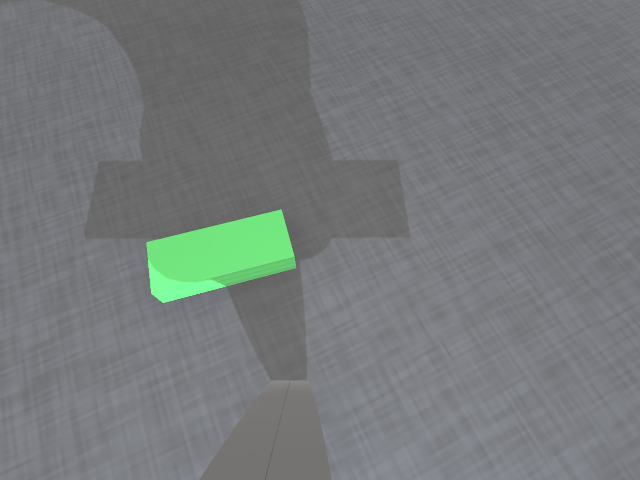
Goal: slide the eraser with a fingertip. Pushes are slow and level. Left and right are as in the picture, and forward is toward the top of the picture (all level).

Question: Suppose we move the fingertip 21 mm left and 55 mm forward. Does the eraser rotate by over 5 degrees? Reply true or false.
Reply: true
